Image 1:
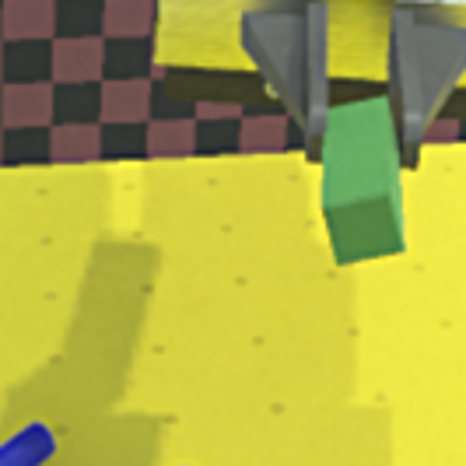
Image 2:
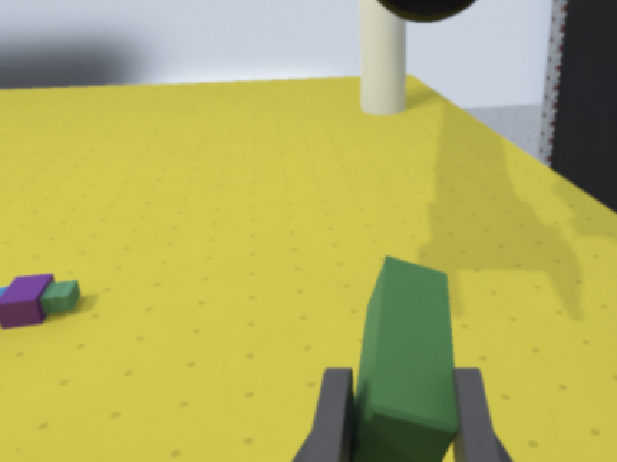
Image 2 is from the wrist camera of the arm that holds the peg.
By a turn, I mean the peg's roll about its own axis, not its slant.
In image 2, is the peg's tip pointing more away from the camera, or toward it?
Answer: Away

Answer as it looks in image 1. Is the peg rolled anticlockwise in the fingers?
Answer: Yes

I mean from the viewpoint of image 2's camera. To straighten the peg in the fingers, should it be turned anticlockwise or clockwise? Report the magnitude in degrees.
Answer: Anticlockwise, 18°

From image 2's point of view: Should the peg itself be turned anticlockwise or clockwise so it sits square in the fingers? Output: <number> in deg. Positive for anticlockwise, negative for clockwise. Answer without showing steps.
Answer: +18

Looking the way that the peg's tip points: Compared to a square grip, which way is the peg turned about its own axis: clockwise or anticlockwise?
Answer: Clockwise
